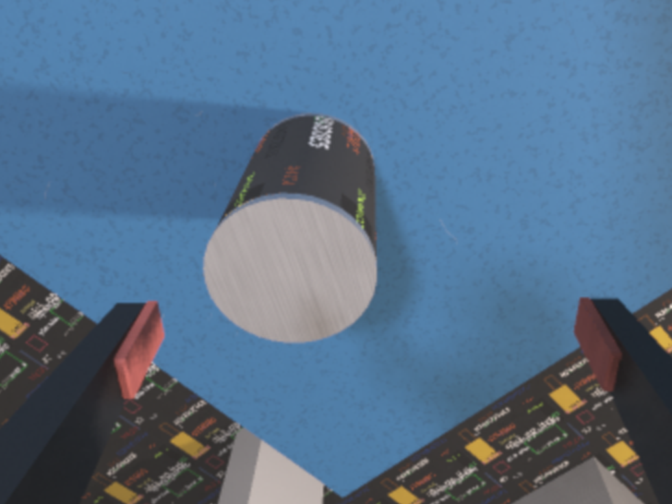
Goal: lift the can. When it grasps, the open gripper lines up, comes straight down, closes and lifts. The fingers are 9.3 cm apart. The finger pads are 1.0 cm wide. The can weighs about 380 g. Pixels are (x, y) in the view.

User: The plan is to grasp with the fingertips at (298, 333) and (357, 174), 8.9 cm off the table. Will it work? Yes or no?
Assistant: Yes
